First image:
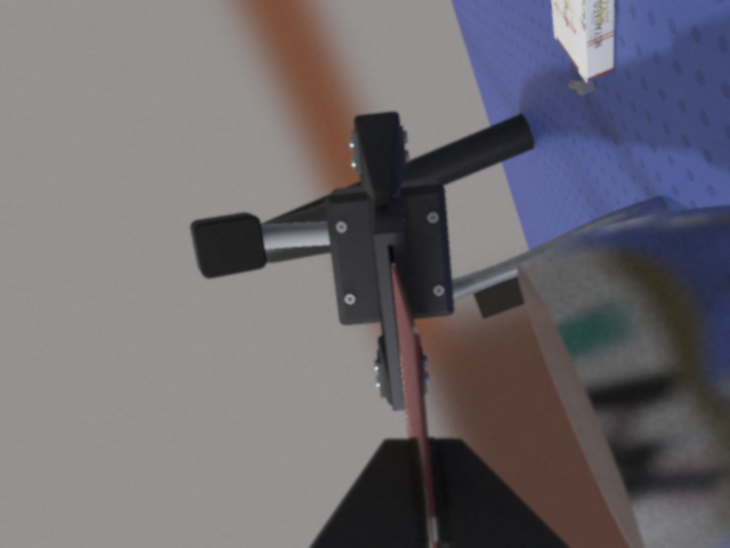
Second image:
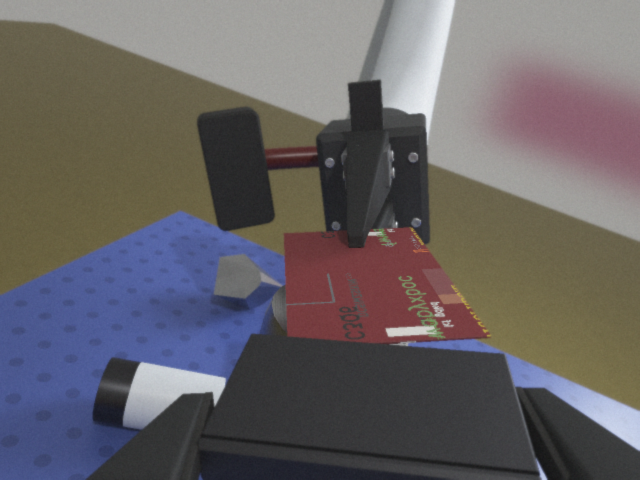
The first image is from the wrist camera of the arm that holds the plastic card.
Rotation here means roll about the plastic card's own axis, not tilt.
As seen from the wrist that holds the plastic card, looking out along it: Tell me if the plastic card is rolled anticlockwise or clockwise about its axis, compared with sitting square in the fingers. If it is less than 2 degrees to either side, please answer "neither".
anticlockwise
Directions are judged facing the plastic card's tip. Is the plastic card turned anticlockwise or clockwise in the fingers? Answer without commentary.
clockwise
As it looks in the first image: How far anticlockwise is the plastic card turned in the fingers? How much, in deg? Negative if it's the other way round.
5
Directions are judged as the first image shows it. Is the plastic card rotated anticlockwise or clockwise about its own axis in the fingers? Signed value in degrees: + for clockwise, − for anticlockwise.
-5
